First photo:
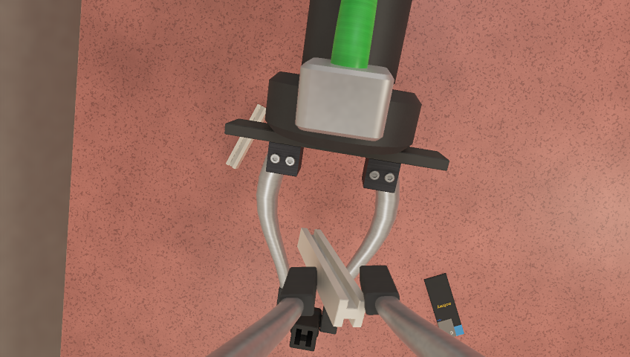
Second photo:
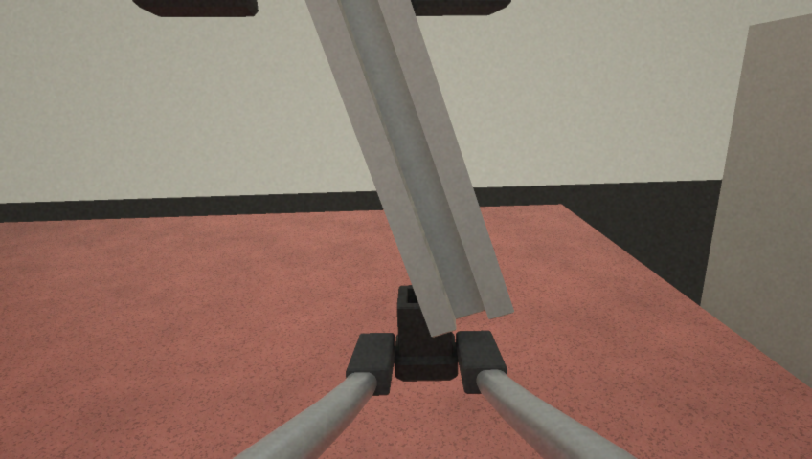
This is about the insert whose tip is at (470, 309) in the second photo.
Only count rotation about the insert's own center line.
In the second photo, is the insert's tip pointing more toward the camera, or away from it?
away

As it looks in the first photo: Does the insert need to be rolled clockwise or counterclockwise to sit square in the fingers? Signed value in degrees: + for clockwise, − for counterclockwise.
-14.9

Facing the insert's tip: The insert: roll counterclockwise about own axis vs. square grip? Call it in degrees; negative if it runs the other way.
14.9

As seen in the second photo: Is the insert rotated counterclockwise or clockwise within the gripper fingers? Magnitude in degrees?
14.9° clockwise
